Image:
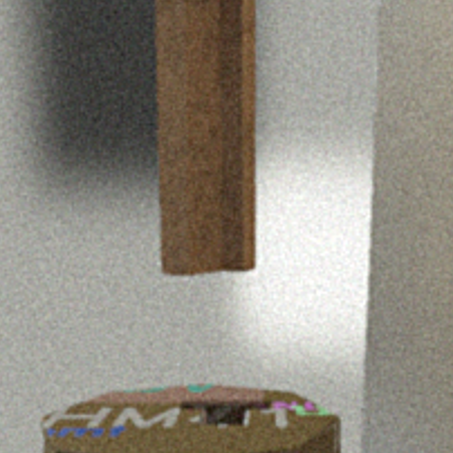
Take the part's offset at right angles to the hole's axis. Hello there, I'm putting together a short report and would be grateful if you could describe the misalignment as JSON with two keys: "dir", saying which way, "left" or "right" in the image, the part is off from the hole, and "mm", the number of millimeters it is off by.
{"dir": "left", "mm": 3.9}
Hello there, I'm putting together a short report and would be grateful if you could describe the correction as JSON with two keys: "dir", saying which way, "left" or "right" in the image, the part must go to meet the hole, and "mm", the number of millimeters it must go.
{"dir": "right", "mm": 3.9}
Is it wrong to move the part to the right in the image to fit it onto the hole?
No
